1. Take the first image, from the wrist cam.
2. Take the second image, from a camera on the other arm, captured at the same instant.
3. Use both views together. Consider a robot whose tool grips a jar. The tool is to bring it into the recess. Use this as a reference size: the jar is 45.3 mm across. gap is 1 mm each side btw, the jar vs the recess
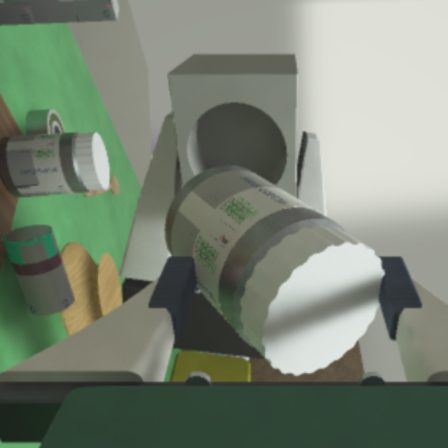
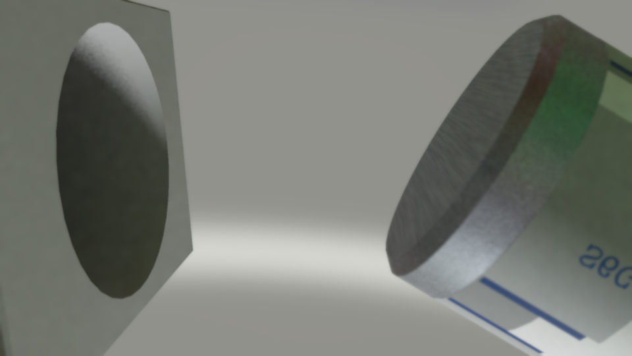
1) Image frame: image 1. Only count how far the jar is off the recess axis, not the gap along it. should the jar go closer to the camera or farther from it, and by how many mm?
closer to the camera, 9 mm
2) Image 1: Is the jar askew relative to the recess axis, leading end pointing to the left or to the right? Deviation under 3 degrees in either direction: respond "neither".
left
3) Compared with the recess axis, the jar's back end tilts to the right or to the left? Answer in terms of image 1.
right
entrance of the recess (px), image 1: (237, 154)
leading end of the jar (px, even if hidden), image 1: (219, 222)
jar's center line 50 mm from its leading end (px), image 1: (292, 283)
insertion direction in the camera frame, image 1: [0.00, -0.55, 0.83]
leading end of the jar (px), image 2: (456, 140)
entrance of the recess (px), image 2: (125, 161)
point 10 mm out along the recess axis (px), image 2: (180, 159)
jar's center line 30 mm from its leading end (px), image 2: (621, 239)
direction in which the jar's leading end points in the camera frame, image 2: [-0.86, -0.51, -0.03]
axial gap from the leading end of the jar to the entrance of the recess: 56 mm
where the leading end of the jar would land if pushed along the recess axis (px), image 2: (103, 155)
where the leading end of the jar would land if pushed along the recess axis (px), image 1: (233, 172)
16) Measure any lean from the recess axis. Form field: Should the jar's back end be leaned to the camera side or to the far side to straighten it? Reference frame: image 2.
The back end should be leaned 4° to the camera side.
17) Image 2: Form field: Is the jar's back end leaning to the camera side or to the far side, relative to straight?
The back end leans 4° to the far side.
